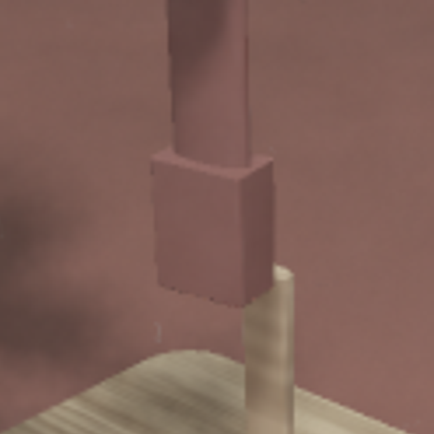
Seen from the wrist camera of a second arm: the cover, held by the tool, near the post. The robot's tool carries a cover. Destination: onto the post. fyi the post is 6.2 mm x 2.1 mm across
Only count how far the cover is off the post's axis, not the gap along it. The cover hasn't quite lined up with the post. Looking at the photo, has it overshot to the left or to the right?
It has overshot to the left.
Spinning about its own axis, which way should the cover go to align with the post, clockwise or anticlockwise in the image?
It should go clockwise.
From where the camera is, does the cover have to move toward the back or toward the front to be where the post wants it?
back
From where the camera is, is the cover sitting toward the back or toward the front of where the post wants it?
front
